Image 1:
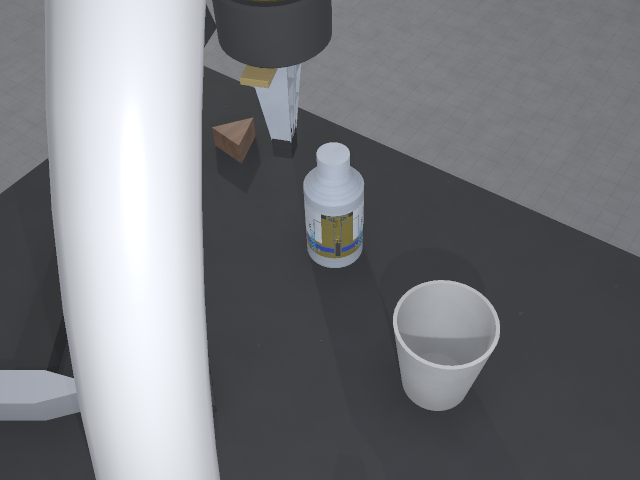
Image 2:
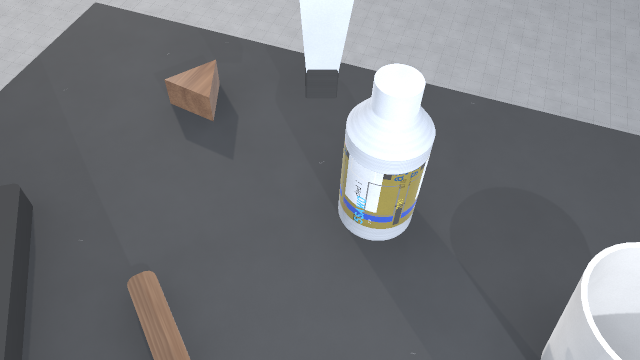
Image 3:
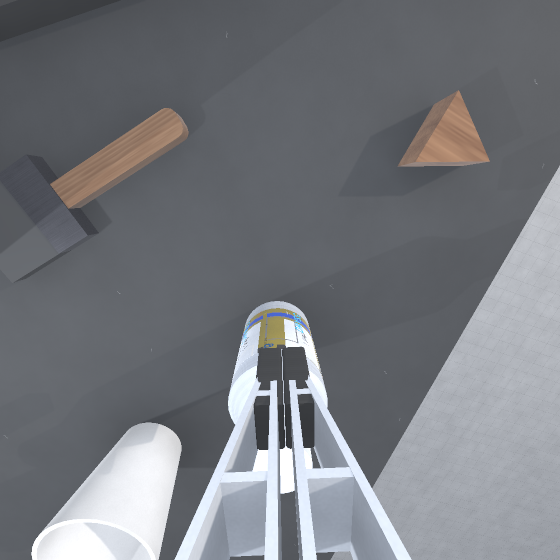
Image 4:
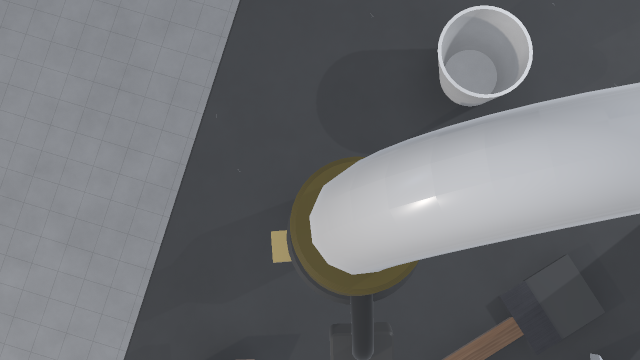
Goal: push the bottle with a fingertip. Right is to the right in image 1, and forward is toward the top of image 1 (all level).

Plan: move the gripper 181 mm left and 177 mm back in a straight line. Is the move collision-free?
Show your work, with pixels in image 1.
Path of the gripper's tip: (285, 150) to (22, 328)
Height above the table: 114 mm to 114 mm
Nothing is in the way.
Answer: Yes
